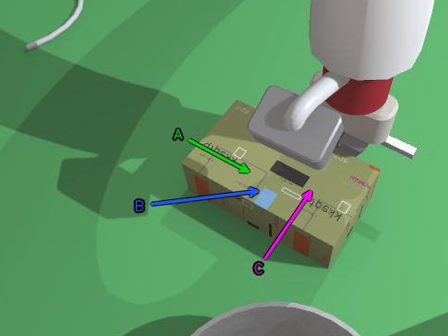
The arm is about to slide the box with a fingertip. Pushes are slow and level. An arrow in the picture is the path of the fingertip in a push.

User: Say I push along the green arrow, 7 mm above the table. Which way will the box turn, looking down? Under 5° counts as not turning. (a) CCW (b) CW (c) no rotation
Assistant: c
